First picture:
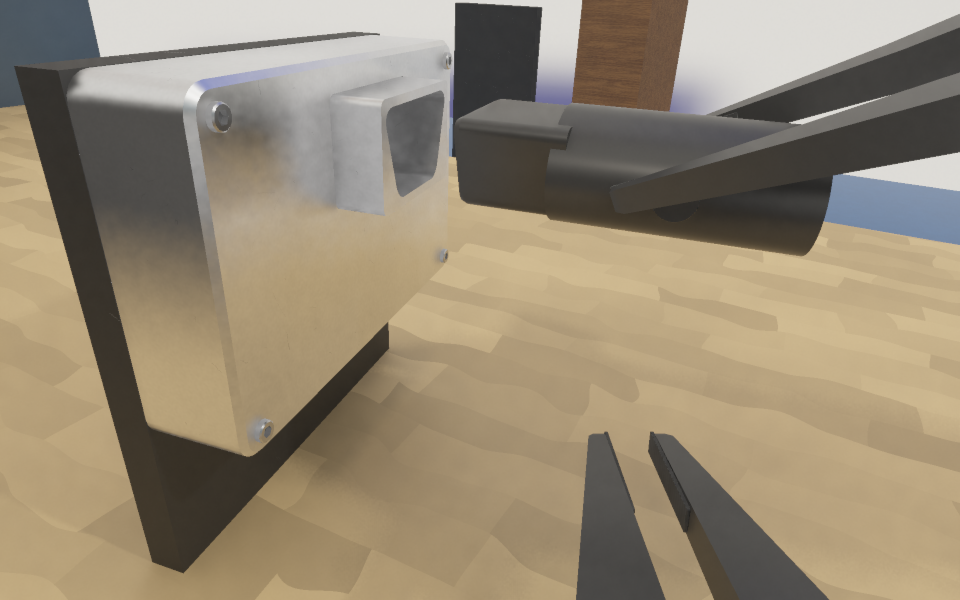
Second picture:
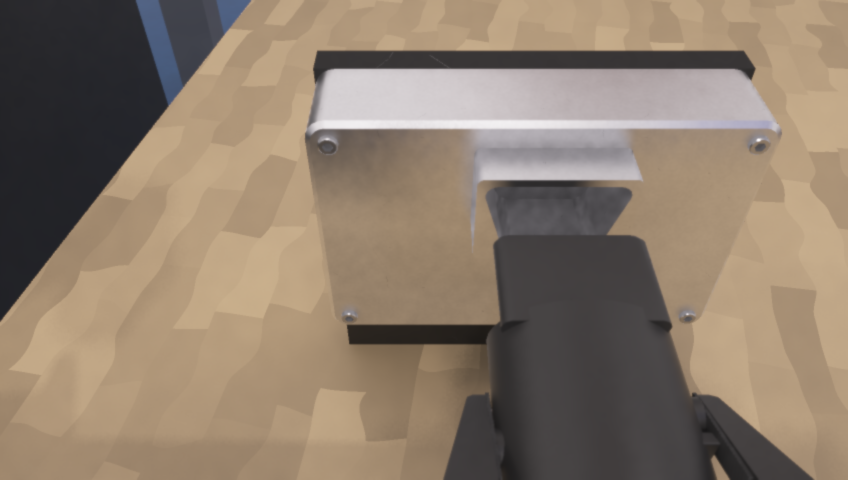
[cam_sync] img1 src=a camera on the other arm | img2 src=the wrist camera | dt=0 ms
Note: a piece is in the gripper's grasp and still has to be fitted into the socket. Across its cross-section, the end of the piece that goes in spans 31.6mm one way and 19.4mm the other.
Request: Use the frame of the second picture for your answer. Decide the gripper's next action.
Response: It's lined up and straight, so push it straight in.
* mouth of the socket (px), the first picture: (418, 144)
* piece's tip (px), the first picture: (476, 151)
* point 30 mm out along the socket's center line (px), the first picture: (544, 159)
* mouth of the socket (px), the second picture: (554, 221)
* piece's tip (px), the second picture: (563, 265)
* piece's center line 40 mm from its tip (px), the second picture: (595, 431)
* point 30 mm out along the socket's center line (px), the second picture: (574, 322)
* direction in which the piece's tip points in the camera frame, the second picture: [0.00, -0.70, 0.71]
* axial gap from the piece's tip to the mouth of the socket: 14 mm
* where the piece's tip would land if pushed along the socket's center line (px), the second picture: (554, 221)
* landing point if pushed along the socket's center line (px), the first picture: (418, 144)
